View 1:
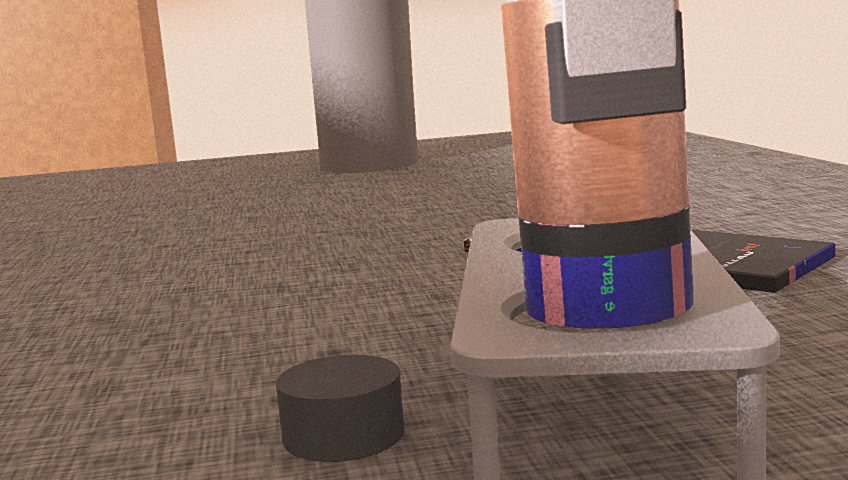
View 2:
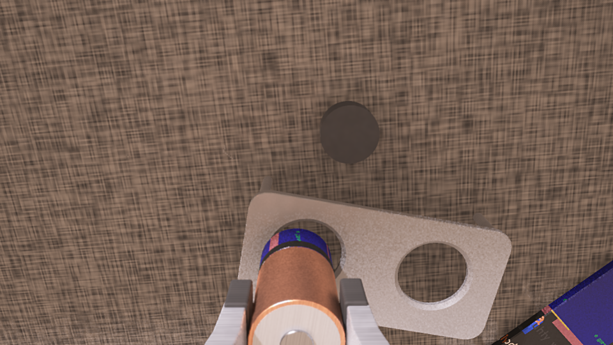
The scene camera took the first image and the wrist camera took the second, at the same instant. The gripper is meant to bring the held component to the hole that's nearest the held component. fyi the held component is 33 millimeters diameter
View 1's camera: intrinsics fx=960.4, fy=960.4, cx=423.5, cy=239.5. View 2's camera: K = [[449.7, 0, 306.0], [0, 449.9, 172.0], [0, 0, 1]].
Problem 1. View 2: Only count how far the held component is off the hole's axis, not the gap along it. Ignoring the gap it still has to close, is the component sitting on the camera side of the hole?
No
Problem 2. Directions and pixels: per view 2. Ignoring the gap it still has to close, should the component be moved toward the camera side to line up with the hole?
Yes
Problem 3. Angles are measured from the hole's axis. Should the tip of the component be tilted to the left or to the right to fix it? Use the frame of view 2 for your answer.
The tip should be tilted to the right.
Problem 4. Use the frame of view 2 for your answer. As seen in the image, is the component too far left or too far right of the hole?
Too far left
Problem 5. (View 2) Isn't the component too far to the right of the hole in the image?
No
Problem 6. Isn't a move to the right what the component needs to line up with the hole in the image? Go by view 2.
Yes
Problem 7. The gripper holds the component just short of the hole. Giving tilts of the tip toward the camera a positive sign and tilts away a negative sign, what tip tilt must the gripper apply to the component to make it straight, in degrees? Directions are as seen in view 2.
+2°
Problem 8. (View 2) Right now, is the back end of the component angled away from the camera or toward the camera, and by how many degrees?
Toward the camera, 2 degrees
